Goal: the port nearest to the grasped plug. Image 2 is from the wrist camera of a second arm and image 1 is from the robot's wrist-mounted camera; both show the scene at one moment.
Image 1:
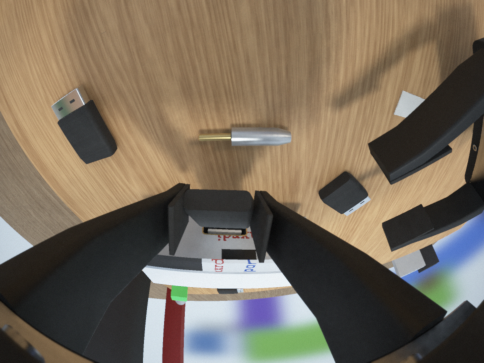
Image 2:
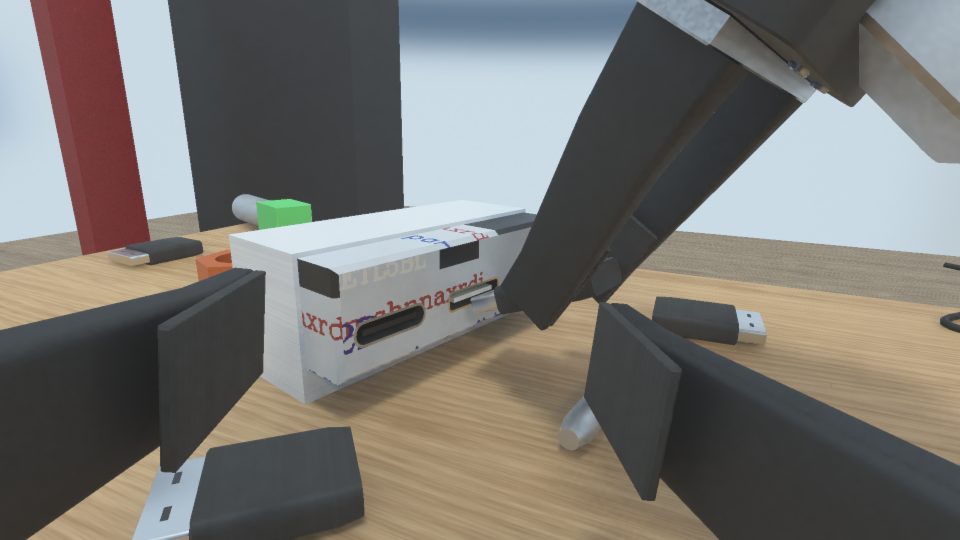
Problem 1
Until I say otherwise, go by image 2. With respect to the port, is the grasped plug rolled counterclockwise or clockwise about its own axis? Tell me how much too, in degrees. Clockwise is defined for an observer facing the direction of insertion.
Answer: Clockwise, 3°
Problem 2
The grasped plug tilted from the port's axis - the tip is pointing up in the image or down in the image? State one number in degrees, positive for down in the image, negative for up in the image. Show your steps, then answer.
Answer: Tip at [491, 298]
30 mm back along its center line: [561, 284]
If it were straight, that would be at [558, 317]
The difference has a component of 32.7 px up in the image
At about 2.84 px/mm, that's 32.7 / 2.84 = 11.5 mm
Its rear end leans asin(11.5 / 30) = 23° that way, so its tip points down in the image
Answer: +23
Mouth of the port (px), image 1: [224, 230]
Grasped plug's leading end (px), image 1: [225, 223]
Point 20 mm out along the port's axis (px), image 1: [227, 213]
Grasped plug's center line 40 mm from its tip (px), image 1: [218, 205]
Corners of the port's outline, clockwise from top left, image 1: [203, 224], [245, 226], [246, 235], [203, 233]
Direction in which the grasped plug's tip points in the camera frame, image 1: [0.01, 0.41, 0.91]
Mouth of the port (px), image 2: [474, 293]
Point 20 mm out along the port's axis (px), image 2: [515, 305]
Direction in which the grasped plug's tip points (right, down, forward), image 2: [-0.81, 0.20, 0.55]
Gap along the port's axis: 8.5 mm
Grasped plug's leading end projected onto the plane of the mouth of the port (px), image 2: [474, 293]
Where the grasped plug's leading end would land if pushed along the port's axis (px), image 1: [224, 230]
